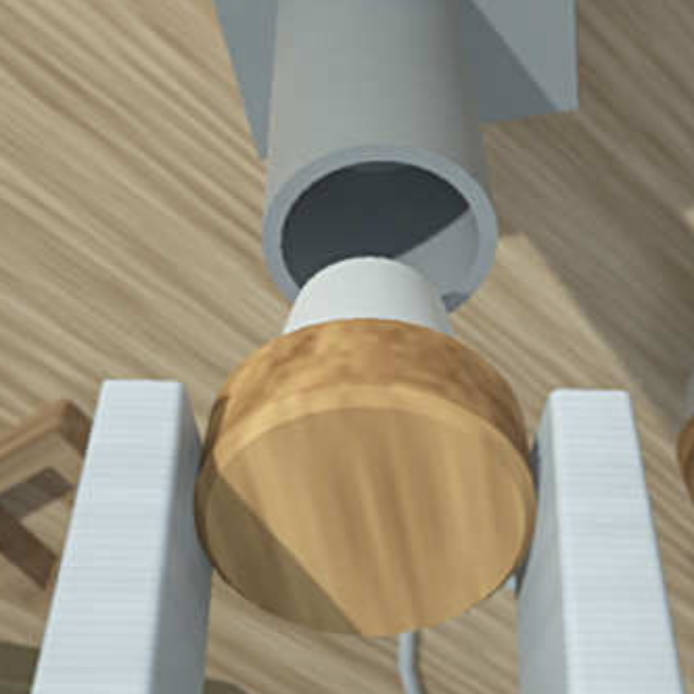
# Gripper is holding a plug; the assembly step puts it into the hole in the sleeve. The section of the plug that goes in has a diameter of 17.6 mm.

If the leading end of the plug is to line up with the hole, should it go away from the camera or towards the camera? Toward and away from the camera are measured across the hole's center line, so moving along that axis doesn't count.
Towards
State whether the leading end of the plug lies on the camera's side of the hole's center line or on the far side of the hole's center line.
Far side
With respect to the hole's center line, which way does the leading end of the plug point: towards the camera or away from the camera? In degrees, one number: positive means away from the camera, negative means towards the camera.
8
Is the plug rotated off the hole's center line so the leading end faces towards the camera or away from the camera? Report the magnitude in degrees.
Away, 8°
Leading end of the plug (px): (369, 325)
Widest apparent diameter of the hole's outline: 198 px
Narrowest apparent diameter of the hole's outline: 159 px
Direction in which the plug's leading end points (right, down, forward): [-0.01, -0.64, 0.77]
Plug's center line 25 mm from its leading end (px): (365, 520)
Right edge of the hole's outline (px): (479, 241)
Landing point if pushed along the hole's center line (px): (367, 268)
